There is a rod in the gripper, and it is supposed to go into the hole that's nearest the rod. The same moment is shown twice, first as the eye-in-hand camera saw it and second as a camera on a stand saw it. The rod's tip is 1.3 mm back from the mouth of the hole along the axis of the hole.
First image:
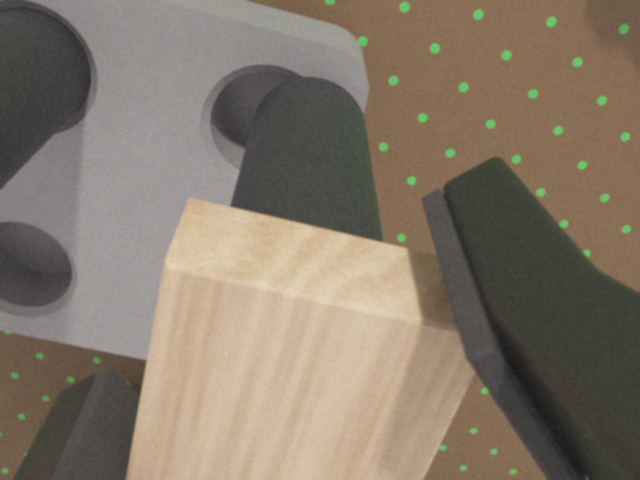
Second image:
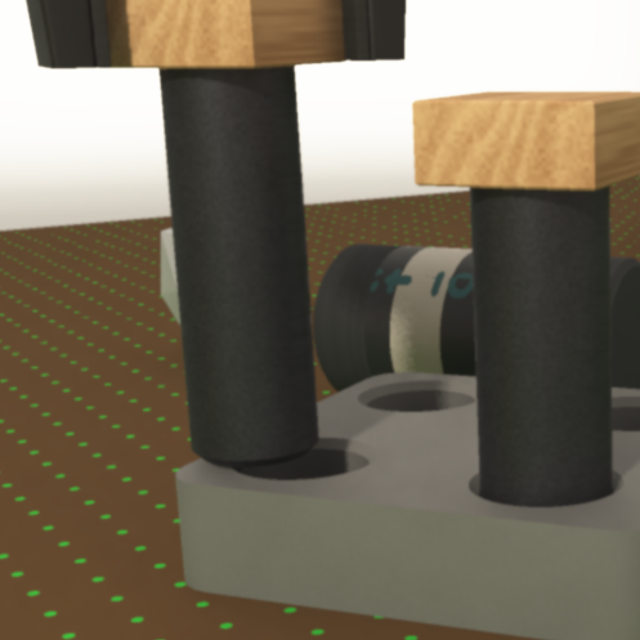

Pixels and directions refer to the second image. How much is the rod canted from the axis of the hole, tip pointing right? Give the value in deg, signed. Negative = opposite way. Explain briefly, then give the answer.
Tip at (256, 451)
50 mm back along its center line: (238, 210)
If it were straight, that would be at (238, 210)
The difference has a component of 0.0 px right
At about 5.18 px/mm, that's 0.0 / 5.18 = 0.0 mm
Its back end leans asin(0.0 / 50) = 0° that way
Final answer: 0

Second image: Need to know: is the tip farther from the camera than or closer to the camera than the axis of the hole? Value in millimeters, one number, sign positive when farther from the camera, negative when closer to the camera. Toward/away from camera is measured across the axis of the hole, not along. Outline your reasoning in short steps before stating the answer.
The second image: tip at (256, 451), hole at (304, 457)
The first image: tip at (309, 130), hole at (265, 129)
Let g be the gap along the axis, d the offset away from the second image's camera, and s the offset to the right in the second image
s ≈ -9.7 mm
In the second image it looks 2.0 mm out along the axis: 0.96 g + 0.28 d = 2.0
In the first image it looks -2.1 mm out along the axis: 0.35 g + 0.8 d + 0.49 s = -2.1
Solving: g = 1.3 mm, d = 2.8 mm
Final answer: 2.8
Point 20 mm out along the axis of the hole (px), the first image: (258, 163)
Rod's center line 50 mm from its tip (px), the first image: (303, 236)
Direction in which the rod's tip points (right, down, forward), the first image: [0.01, -0.49, 0.87]
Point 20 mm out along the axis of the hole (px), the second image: (298, 363)
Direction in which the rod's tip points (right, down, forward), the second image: [0.01, 0.97, 0.26]
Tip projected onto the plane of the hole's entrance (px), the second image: (256, 457)
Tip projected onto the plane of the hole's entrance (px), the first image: (309, 128)

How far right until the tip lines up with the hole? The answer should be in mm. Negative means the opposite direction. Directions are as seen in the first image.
-9.9

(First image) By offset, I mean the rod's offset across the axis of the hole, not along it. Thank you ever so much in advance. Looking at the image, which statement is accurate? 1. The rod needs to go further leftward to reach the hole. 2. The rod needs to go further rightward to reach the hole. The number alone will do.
1
